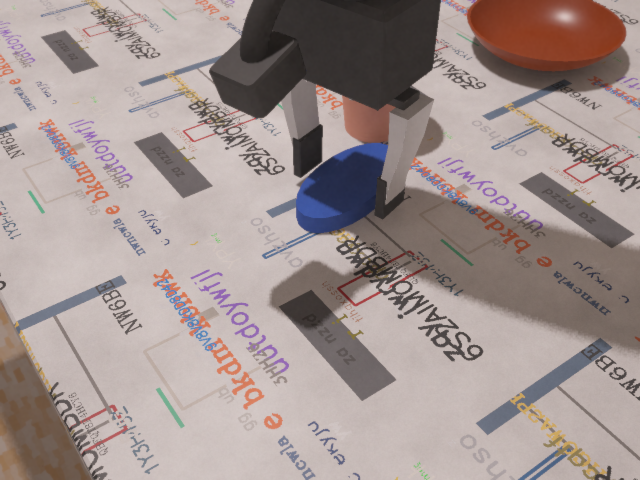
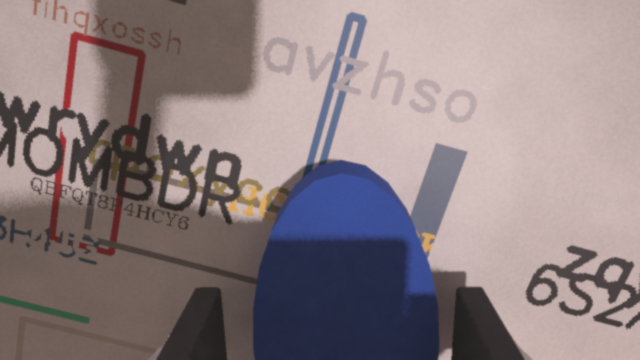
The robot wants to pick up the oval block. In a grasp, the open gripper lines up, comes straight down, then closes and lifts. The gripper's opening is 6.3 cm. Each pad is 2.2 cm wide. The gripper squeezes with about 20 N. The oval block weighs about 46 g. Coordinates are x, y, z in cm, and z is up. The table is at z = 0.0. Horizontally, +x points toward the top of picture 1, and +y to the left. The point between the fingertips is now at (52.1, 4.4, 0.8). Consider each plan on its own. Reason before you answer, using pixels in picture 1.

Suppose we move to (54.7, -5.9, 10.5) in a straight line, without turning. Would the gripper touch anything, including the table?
Path of the gripper's tip: (347, 187) to (513, 42)
Height above the table: 0.8 cm to 10.5 cm
Nothing is in the way.
Answer: No.

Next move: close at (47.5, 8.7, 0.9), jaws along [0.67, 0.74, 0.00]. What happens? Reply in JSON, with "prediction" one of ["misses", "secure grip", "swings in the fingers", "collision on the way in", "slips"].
Open fingertips: (248, 208) and (318, 253)
Their height above the table: 0.9 cm
Way in: clear.
Between the pads: nothing. They close 0.6 cm to the side of it.
Answer: {"prediction": "misses"}

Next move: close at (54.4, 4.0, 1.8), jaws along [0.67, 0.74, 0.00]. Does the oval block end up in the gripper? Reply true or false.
Open fingertips: (319, 139) and (387, 175)
Their height above the table: 1.8 cm
Way in: clear.
Between the pads: nothing. They close 0.5 cm short of it.
Answer: false
